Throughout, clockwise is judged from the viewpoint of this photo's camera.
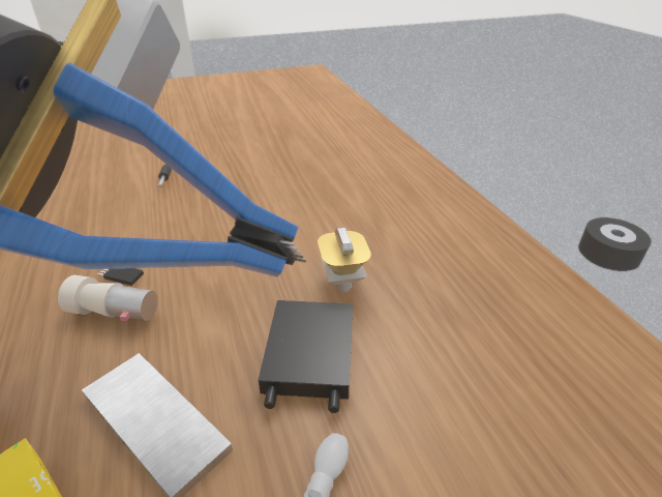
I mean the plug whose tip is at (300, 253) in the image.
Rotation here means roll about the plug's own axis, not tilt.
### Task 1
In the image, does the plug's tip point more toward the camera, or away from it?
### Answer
Toward
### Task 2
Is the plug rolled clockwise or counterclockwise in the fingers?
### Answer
Clockwise
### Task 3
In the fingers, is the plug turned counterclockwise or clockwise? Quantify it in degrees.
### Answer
16° clockwise
